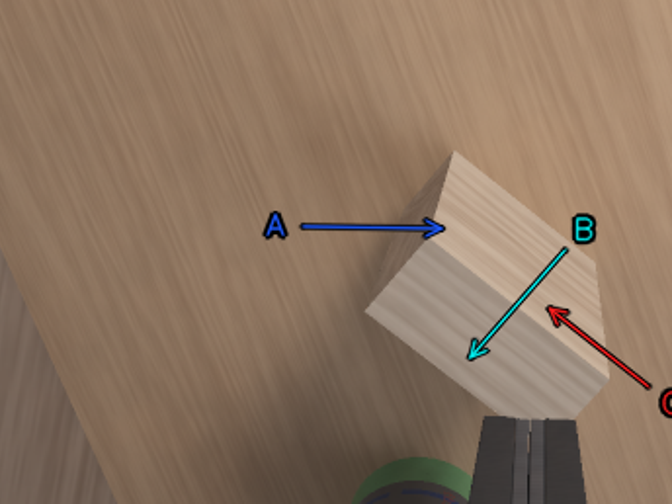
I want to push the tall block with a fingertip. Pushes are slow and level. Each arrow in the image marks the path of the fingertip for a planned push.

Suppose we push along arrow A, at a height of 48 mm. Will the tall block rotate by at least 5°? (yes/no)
yes

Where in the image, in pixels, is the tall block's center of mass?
(494, 283)

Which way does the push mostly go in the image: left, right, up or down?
right

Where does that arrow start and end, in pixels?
From (302, 226) to (441, 228)
